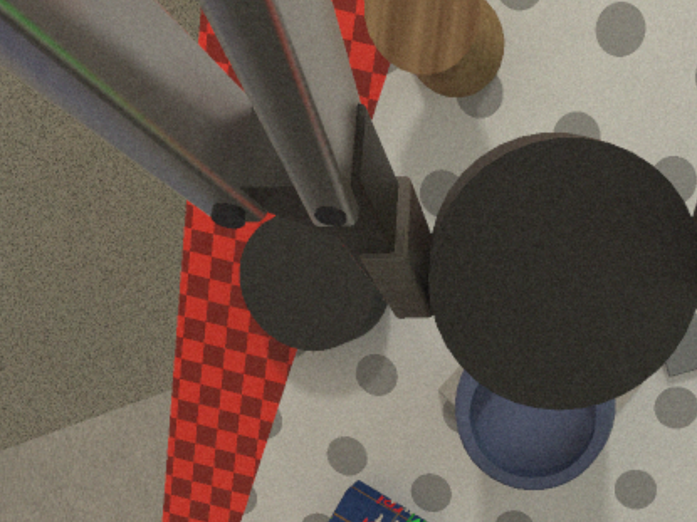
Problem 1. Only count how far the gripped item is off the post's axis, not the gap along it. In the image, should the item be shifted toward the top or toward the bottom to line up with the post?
Toward the bottom
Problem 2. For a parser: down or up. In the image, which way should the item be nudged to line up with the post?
down
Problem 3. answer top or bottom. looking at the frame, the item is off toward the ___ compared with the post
top
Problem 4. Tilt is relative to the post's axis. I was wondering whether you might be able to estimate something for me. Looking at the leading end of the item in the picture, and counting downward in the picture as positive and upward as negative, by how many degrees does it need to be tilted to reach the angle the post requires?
+16.2°
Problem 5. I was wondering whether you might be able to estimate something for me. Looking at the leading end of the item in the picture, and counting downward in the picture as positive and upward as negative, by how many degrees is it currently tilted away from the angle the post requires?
-16.2°
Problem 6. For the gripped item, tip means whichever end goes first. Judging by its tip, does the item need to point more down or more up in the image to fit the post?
down
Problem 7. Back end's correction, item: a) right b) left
b
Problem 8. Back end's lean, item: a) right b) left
a
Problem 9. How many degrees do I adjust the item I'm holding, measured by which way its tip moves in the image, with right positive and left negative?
9.8°
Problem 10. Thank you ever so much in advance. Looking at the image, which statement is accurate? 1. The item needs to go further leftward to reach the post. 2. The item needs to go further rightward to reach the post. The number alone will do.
1
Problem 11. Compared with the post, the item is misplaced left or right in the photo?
Right
